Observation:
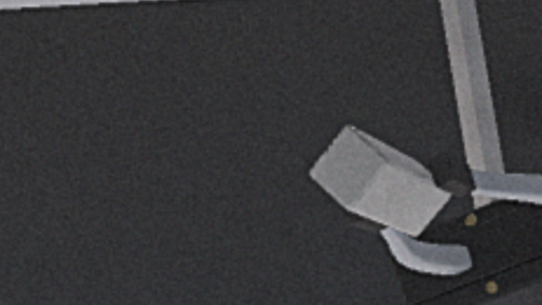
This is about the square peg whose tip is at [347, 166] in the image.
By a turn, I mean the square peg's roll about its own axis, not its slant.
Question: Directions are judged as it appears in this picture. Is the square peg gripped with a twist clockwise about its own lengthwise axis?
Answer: no

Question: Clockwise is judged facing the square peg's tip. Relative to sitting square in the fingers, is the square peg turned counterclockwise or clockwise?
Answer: counterclockwise
